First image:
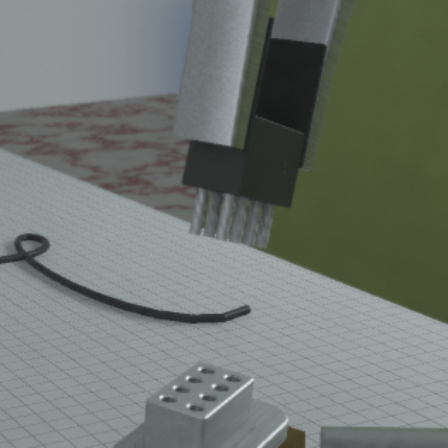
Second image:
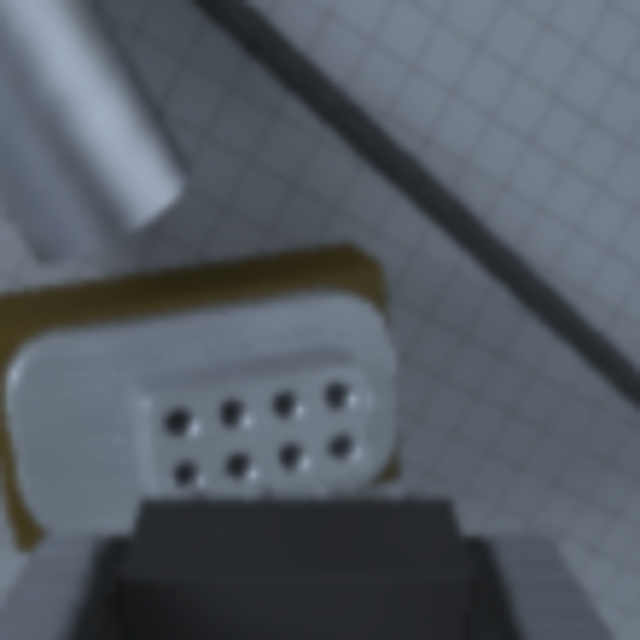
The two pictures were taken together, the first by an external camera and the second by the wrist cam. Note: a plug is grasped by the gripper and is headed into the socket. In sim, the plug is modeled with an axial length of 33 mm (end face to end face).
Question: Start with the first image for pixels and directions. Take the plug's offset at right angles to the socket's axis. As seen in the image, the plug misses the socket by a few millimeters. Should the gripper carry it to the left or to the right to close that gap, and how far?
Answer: To the left, 3.1 mm
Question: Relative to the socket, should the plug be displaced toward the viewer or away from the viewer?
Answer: Toward the viewer
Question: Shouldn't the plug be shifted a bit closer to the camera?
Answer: Yes
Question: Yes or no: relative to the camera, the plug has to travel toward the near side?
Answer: Yes
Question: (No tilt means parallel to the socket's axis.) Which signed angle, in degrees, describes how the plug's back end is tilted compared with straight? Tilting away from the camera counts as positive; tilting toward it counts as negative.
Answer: +16°
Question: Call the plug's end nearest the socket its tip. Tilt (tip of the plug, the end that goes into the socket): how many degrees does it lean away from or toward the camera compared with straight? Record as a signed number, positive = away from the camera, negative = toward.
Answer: -16°
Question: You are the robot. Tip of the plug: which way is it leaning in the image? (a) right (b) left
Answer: b
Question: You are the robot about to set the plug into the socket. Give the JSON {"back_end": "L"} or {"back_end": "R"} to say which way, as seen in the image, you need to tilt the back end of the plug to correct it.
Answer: {"back_end": "L"}
